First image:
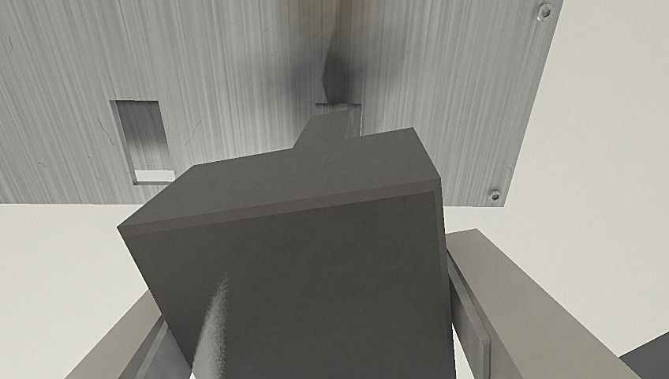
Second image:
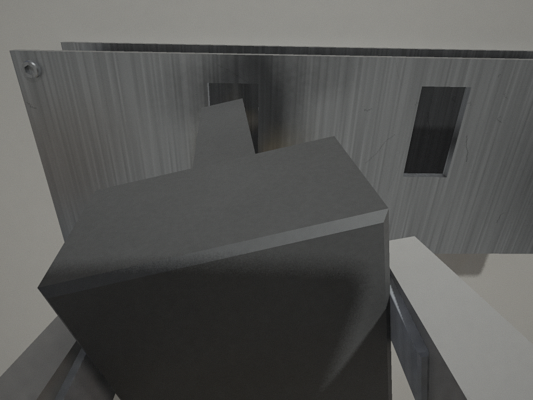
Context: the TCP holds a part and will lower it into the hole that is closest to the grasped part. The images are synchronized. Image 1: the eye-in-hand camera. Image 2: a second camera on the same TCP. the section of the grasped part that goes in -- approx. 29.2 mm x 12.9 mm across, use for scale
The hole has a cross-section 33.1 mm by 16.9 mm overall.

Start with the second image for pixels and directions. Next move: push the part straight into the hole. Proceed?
Not yet. Tilt the part's back end 6° left and 2° to the near side, pivoting on its tip. Roll it 12° clockwise, as seen from its back end. Move the part 1 mm to the near side. Then push it straight in.
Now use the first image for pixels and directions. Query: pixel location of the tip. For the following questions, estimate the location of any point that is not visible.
[338, 153]
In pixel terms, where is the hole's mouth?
[338, 147]
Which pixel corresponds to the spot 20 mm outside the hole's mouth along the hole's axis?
[339, 169]
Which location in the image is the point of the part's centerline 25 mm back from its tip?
[333, 181]
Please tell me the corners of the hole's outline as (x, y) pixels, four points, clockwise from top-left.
[315, 103], [362, 103], [358, 186], [315, 186]
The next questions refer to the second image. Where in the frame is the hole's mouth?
[234, 132]
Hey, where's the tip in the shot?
[233, 145]
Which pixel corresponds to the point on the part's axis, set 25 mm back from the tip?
[236, 180]
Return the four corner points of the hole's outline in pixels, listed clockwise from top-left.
[207, 82], [258, 83], [257, 175], [212, 175]
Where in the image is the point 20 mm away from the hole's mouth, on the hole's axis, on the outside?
[230, 151]
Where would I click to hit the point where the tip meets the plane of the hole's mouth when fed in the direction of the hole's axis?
[234, 136]
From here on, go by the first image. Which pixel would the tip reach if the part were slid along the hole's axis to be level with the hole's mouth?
[337, 143]
